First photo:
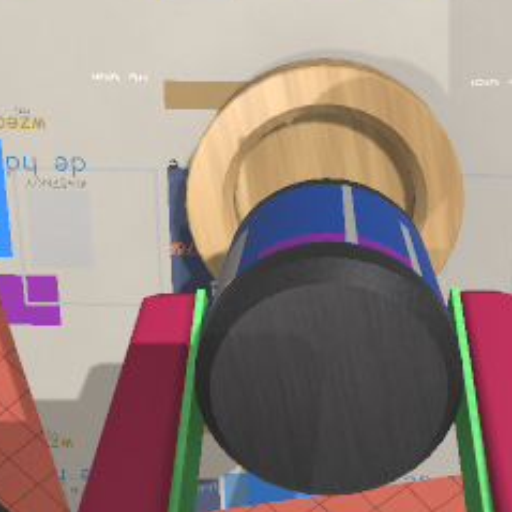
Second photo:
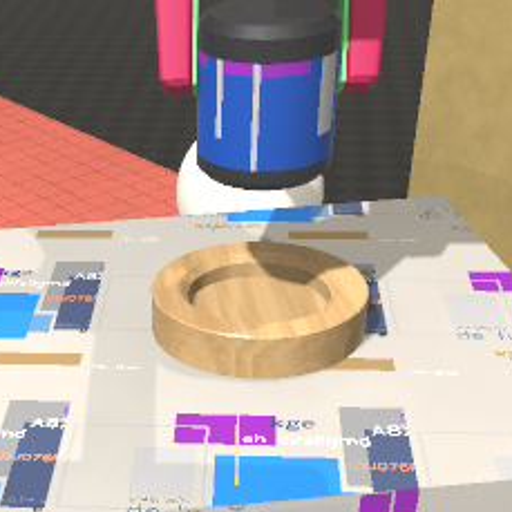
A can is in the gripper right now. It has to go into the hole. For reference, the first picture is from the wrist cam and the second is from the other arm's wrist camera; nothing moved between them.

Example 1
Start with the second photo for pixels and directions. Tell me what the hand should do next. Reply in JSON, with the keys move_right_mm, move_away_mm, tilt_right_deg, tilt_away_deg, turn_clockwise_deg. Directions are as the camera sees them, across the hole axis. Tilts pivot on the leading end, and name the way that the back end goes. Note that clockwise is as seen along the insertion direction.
{"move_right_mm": 0.4, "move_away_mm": -0.7, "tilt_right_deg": 0, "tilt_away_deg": 0, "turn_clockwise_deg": 0}
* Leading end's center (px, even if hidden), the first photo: (327, 269)
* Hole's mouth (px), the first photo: (324, 205)
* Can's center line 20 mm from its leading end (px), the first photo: (327, 335)
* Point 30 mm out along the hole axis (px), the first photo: (324, 272)
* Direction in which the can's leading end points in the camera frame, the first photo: [0.02, -0.28, 0.96]
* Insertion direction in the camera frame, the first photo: [0.02, -0.28, 0.96]
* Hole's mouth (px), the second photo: (259, 285)
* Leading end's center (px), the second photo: (262, 169)
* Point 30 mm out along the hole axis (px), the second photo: (265, 158)
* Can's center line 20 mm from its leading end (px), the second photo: (267, 74)
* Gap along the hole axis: 2.7 cm
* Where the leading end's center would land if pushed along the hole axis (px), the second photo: (257, 283)
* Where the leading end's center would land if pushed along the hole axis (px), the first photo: (326, 208)
